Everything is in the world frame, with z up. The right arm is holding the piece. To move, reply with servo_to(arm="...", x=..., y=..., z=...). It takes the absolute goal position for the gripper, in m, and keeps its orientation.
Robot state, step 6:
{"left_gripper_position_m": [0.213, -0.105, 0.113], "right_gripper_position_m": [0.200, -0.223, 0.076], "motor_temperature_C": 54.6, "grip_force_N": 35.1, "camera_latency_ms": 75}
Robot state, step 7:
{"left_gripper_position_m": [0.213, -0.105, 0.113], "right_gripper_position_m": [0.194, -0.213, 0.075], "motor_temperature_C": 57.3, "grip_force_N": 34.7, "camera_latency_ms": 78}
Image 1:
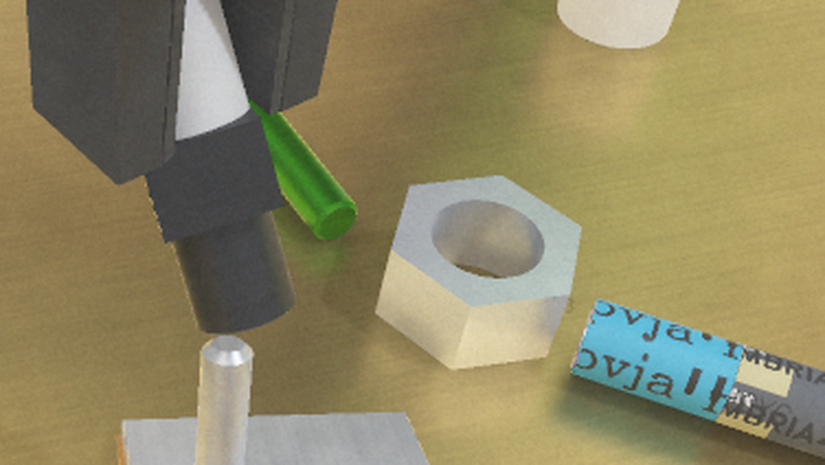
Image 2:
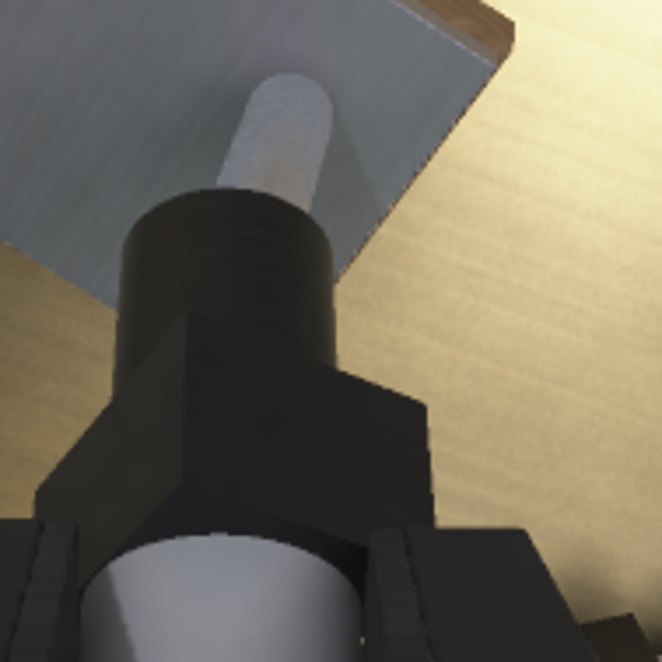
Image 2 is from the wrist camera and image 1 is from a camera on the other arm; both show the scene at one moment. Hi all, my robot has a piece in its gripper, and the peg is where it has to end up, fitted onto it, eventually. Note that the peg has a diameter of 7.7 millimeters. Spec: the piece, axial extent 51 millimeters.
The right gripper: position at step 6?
[0.200, -0.223, 0.076]
